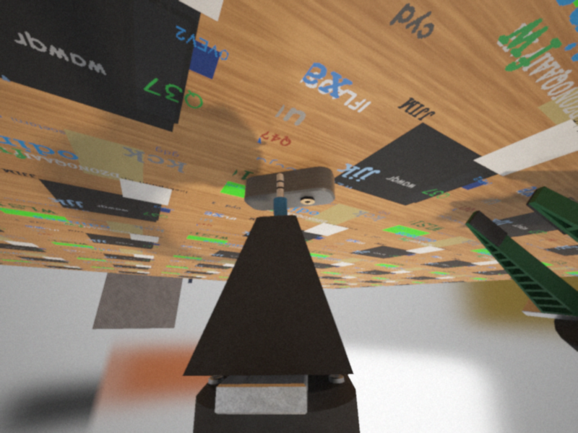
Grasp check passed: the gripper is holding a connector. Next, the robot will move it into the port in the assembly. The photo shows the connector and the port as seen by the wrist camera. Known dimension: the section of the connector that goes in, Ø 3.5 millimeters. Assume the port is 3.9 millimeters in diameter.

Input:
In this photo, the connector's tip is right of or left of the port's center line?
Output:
left

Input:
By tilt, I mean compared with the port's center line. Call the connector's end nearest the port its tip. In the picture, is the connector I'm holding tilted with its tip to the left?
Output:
Yes

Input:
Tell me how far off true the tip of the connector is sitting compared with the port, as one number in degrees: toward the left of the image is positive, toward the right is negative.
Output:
3.3°

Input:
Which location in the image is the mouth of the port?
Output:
(307, 201)

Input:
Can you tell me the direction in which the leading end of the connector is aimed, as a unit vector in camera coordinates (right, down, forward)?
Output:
[-0.03, -0.94, 0.34]

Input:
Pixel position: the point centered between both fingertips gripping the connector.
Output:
(278, 221)

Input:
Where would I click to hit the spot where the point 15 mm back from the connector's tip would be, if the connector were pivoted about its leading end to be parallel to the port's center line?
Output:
(278, 201)

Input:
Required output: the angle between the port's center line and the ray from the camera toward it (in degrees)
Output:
67.1

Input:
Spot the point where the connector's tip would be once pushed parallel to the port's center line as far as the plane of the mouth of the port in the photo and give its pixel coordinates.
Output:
(280, 170)

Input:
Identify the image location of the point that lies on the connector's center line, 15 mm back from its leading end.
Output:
(280, 201)

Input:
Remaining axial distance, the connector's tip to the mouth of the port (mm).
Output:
2.2 mm

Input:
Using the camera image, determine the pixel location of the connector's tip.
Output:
(279, 174)

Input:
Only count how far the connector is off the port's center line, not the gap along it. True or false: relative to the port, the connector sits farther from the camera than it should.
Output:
False

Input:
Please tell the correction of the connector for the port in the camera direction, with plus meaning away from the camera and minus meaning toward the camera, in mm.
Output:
+40.3 mm

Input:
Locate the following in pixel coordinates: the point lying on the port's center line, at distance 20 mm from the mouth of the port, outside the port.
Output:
(307, 230)

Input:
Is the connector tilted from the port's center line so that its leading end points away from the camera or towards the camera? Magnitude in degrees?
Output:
0.2 degrees away
